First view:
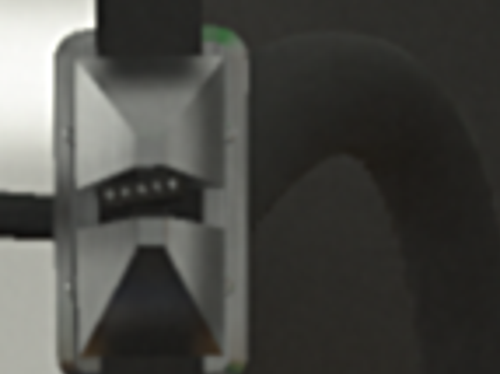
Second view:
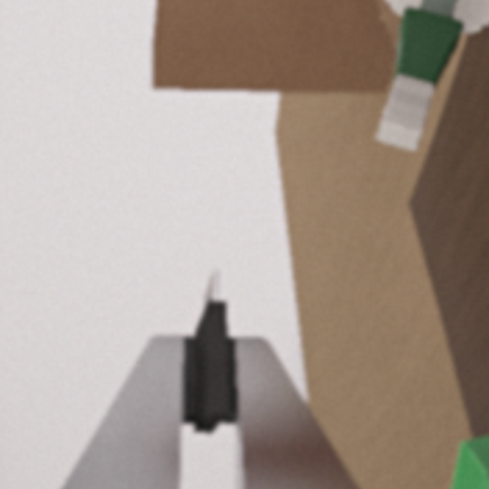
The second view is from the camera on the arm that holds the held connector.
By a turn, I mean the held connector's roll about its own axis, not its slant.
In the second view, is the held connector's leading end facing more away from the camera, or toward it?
away

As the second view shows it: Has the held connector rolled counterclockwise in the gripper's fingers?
no
